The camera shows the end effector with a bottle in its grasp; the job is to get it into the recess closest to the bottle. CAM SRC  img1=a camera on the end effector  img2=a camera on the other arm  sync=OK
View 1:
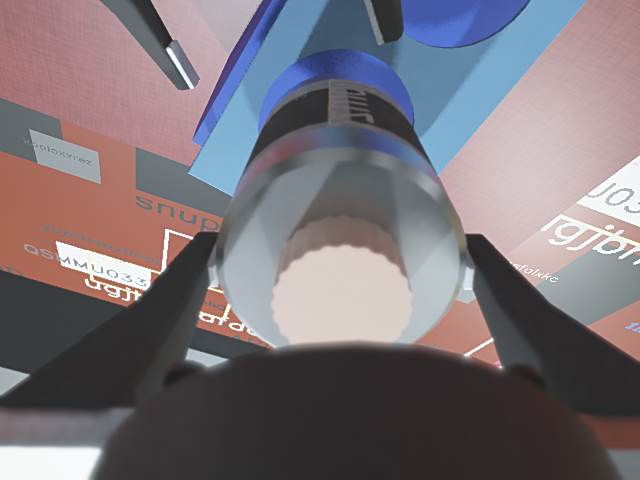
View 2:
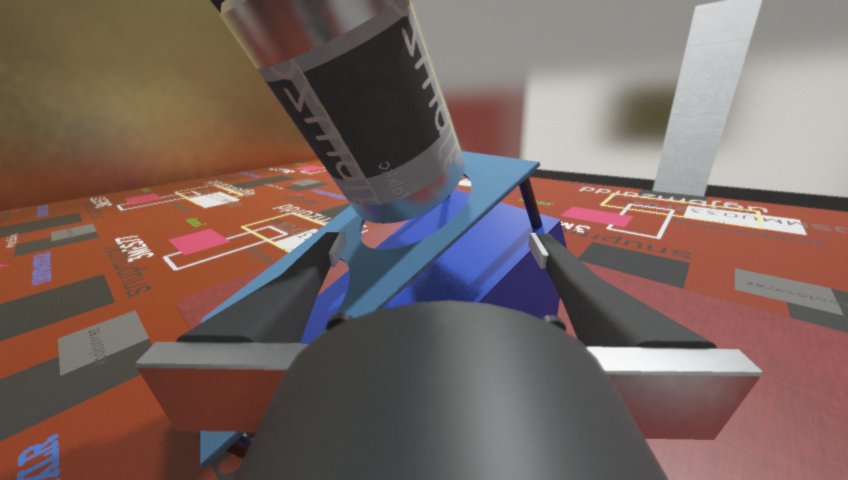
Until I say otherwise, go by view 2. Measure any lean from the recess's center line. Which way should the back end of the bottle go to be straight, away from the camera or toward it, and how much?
Away from the camera, 7 degrees.
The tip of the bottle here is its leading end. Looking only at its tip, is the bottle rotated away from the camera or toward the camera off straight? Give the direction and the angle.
Away from the camera, 7°
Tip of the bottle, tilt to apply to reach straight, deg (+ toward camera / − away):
7°
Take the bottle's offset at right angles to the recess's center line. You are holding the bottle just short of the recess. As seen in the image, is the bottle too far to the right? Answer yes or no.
Yes
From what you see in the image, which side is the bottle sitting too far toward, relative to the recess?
The right
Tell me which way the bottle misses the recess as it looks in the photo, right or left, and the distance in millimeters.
Right, 3.1 millimeters
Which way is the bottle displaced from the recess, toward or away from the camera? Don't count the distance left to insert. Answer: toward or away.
away
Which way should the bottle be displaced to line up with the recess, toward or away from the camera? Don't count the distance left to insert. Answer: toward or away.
toward
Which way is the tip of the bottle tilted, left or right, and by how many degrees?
Left, 2 degrees
